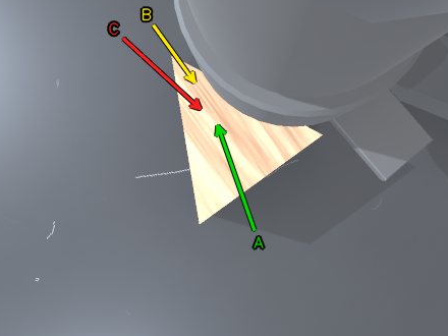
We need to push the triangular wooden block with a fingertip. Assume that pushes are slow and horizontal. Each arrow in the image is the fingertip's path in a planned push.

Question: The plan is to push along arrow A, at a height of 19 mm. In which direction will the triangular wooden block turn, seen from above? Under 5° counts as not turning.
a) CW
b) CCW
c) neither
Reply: a
